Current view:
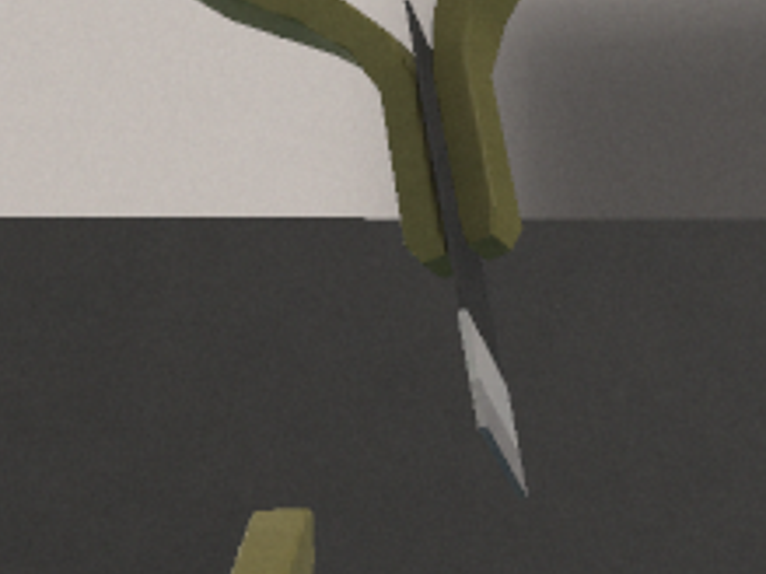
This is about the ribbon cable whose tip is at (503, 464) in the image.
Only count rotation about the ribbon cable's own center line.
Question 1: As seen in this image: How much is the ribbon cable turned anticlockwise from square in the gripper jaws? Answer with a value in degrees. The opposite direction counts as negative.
-16
